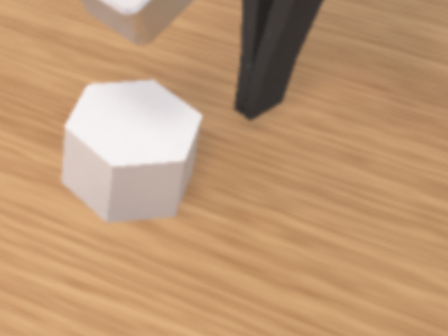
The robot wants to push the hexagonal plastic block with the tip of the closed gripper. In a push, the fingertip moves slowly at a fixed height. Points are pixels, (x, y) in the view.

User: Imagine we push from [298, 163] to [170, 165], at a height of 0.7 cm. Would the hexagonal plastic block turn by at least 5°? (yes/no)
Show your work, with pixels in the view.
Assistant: In the view, it goes mostly left.
The center of mass is at [130, 149]. Projected to the push's height, it's at [128, 166].
The push's line passes through the center of mass.
Pushing left, through the center of mass, slides it with almost no turn.
Answer: no
